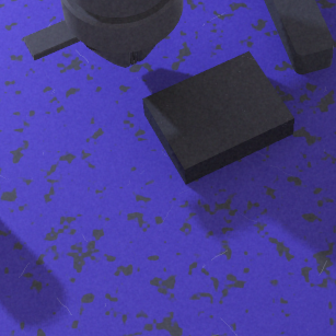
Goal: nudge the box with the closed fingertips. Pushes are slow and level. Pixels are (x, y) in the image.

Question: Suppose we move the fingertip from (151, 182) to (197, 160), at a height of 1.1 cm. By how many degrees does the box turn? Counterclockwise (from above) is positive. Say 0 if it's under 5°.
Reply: 14
